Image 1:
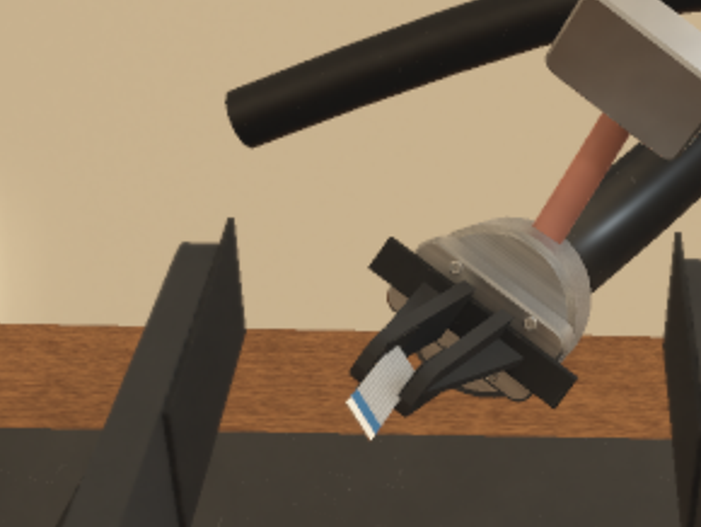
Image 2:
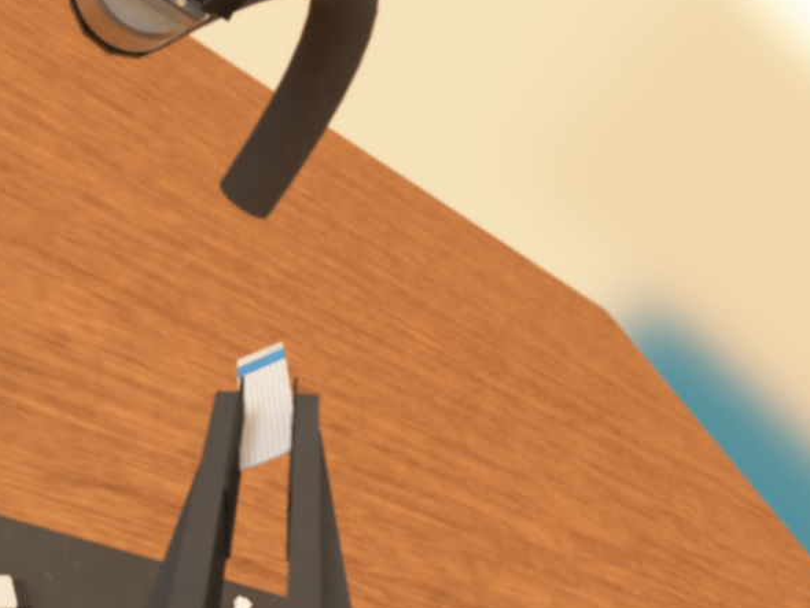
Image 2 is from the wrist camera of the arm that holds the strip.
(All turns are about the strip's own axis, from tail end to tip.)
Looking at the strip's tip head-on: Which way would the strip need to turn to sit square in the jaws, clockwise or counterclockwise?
counterclockwise
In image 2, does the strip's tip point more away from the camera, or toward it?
away
